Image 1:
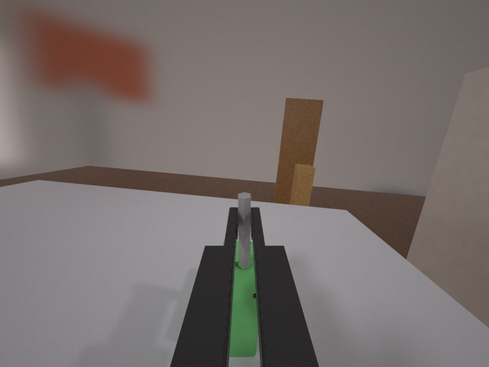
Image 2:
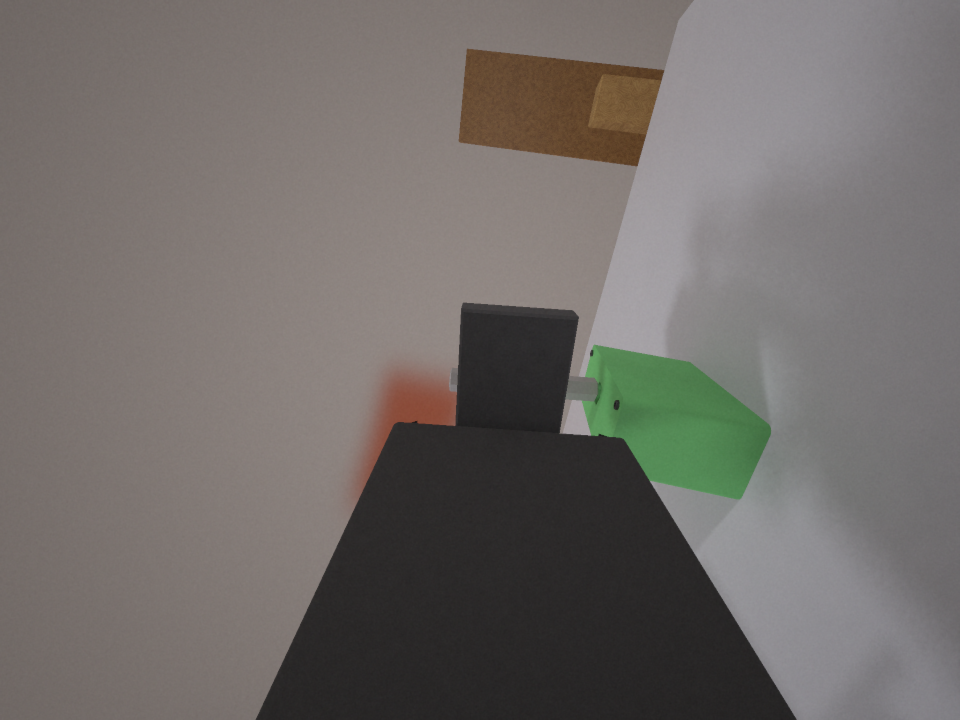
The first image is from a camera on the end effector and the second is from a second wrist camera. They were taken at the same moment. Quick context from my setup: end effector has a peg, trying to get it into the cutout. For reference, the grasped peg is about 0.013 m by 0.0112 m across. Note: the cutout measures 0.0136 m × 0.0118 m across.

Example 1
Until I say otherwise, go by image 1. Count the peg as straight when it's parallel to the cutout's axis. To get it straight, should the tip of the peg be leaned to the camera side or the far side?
Lean it 8° to the camera side.
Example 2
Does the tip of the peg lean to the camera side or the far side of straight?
It leans to the far side, by 8°.
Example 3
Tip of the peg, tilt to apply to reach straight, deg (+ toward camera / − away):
8°
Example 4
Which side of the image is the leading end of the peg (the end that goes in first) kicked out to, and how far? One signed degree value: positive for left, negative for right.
-4°
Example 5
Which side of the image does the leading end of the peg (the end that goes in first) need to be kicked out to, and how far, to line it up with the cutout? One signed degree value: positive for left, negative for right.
4°
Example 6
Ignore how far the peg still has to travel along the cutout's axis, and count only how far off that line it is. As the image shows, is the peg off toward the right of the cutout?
Yes
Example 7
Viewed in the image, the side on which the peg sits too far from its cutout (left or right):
Right
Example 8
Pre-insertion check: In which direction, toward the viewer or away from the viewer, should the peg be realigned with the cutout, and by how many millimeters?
Away from the viewer, 4 mm
